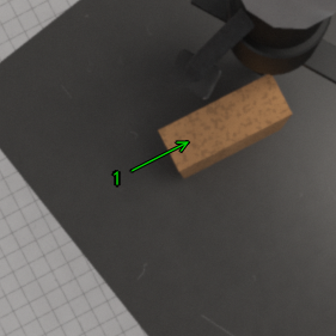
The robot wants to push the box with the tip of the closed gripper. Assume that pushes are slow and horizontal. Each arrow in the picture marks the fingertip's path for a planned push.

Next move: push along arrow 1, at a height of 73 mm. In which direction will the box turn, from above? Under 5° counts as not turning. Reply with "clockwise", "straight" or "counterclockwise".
straight
